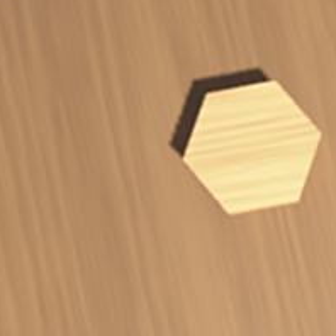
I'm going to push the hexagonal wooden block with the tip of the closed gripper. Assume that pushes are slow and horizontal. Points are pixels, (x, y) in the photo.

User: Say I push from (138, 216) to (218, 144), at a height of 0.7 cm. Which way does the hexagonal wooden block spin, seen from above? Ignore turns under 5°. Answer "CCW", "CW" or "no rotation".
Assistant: CW
